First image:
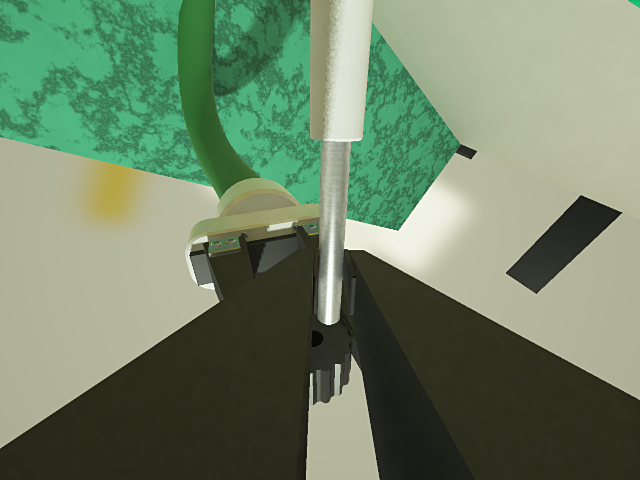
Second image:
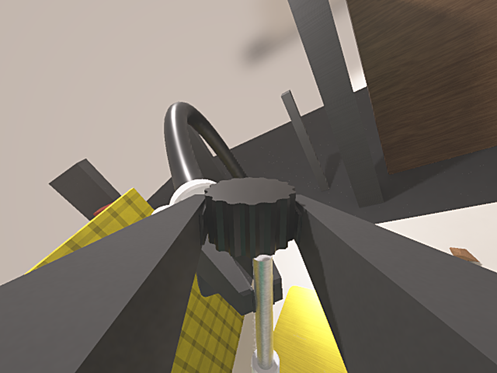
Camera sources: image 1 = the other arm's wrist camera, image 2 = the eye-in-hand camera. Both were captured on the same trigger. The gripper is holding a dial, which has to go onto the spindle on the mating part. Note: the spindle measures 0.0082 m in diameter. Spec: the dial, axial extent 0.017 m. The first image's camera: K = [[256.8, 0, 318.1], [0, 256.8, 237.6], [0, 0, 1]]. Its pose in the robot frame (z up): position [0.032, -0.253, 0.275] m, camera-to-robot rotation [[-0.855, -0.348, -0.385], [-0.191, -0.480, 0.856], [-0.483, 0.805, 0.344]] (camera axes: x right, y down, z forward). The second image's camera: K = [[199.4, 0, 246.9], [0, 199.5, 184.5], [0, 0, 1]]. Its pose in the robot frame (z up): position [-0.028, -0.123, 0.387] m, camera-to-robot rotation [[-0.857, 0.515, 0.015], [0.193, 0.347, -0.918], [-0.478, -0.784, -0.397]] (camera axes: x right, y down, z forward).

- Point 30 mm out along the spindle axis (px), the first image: (326, 373)
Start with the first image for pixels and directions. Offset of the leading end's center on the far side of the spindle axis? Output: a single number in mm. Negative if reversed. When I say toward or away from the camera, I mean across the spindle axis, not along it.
2.3
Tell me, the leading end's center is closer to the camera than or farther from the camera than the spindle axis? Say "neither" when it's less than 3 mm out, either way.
neither
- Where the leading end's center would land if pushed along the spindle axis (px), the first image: (313, 311)
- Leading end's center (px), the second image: (250, 232)
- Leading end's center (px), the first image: (312, 338)
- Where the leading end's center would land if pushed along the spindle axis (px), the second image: (252, 262)
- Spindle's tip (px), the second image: (262, 255)
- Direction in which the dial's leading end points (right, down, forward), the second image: [0.02, 0.96, 0.28]
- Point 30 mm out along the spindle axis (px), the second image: (260, 184)
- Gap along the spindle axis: 13.3 mm
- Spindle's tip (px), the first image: (328, 316)
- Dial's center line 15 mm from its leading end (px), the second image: (249, 193)
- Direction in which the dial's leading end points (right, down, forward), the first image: [-0.01, -0.91, -0.41]
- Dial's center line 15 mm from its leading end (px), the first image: (313, 365)
